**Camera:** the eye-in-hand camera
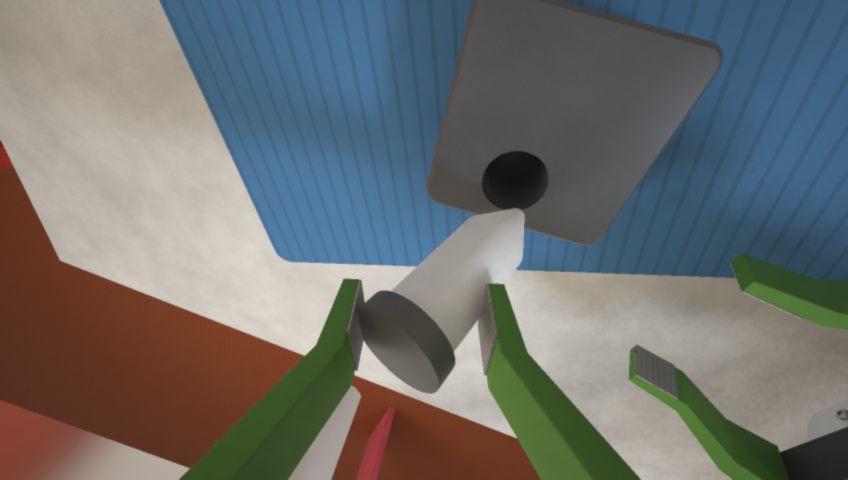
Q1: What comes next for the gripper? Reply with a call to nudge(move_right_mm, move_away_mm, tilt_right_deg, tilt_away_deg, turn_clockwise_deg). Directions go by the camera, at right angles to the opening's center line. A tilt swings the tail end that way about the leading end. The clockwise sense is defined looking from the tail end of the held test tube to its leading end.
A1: nudge(0.1, -12.1, 27, 1, 0)
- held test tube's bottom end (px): (517, 214)
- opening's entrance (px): (514, 182)
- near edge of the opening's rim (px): (511, 151)
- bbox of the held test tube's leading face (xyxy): [510, 208, 524, 221]
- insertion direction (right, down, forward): [0.19, -0.57, 0.80]
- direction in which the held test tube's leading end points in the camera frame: [0.61, -0.53, 0.59]
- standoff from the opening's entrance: 7.6 mm
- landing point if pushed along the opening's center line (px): (516, 206)
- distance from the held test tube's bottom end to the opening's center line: 12.1 mm
